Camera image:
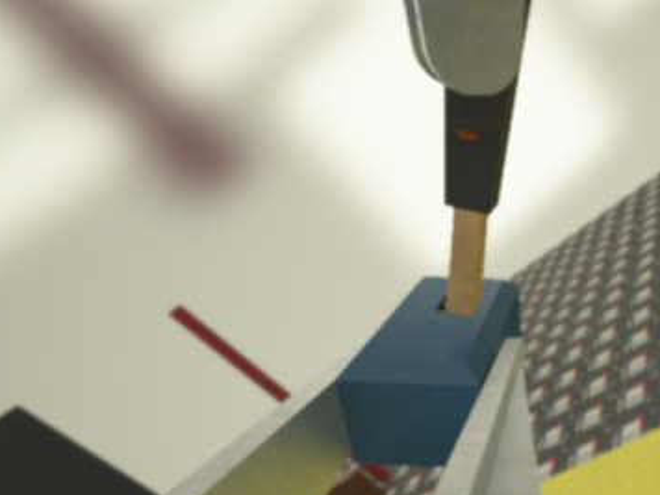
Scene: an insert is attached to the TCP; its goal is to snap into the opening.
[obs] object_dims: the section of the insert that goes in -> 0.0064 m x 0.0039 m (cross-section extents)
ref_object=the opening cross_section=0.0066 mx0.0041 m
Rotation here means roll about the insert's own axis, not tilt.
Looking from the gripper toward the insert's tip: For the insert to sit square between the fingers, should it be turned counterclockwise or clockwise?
Counterclockwise

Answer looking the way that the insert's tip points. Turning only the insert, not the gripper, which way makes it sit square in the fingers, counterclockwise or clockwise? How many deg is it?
Counterclockwise, 22°

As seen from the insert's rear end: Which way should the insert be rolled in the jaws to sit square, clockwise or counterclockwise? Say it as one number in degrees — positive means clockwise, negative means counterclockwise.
-22
